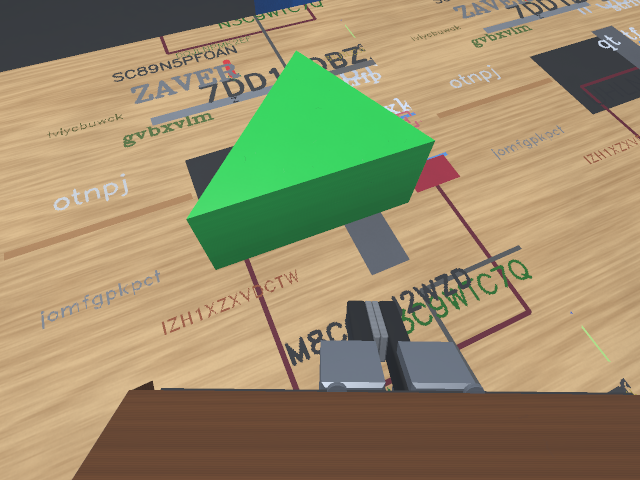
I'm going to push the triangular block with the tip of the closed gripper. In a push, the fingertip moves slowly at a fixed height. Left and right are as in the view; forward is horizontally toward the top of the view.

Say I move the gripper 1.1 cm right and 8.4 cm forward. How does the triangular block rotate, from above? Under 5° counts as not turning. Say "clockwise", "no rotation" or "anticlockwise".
anticlockwise
